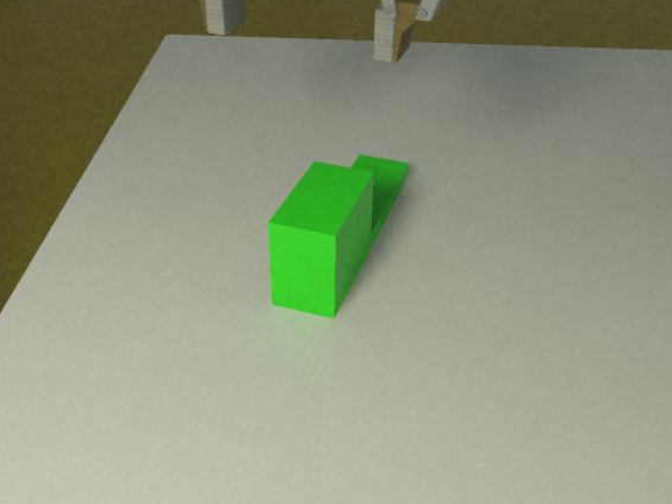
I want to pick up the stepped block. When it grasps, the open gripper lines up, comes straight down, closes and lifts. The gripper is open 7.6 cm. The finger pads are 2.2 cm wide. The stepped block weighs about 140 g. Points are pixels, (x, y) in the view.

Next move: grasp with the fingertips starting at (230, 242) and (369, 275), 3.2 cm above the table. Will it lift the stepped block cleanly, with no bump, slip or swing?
Yes
